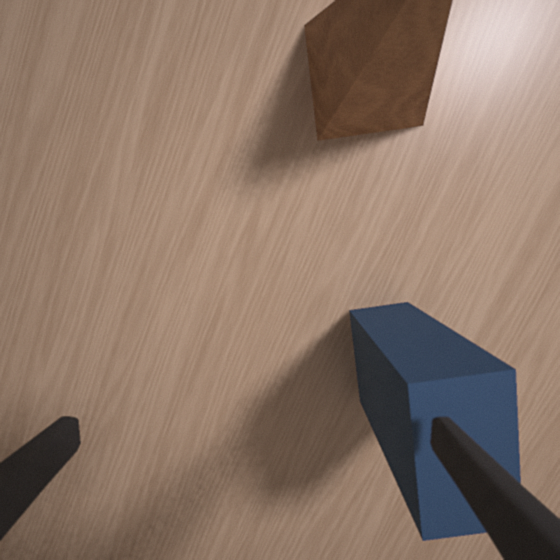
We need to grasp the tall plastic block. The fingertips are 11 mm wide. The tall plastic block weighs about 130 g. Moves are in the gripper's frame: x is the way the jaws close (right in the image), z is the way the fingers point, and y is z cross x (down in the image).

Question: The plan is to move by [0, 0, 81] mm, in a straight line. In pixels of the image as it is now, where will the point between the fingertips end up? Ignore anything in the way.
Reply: [265, 338]

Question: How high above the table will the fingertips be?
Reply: 14 mm

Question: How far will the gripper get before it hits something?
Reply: About 6 mm

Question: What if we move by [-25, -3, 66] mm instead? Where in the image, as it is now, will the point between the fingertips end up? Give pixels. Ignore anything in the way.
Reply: [210, 343]

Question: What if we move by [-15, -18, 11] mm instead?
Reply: [208, 357]

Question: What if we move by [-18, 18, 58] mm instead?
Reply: [224, 394]
